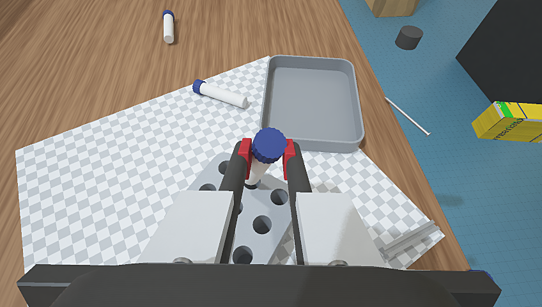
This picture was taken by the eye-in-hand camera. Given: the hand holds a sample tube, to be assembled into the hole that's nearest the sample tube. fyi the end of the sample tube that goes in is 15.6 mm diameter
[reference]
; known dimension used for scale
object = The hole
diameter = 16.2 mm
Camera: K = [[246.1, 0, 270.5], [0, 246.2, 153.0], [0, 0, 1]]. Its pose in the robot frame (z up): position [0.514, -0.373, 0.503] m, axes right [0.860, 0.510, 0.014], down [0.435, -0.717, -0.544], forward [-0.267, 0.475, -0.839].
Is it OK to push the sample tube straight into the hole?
No. Tilt the sample tube's top 11° left and 14° away from the camera, pivoting on its leading end. Shift the sample tube 1 mm right and 5 mm away from the camera. Then push it straight in.
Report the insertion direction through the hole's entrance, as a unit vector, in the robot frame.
[0.00, 0.00, -1.00]
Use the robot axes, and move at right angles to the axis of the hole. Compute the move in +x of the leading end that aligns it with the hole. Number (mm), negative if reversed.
-2
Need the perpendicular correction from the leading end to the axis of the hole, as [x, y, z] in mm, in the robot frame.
[-2.5, 4.3, 0.0]
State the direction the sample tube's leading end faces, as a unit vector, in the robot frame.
[-0.29, 0.07, -0.95]
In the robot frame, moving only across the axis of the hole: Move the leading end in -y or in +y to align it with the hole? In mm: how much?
4 mm +y
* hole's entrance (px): [252, 181]
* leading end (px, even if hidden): [250, 176]
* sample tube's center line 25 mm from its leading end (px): [255, 167]
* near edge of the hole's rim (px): [252, 189]
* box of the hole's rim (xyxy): [243, 174, 260, 189]
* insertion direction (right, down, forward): [-0.01, 0.54, 0.84]
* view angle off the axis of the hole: 27°
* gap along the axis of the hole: 20 mm
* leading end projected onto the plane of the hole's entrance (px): [251, 186]
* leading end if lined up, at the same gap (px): [250, 171]
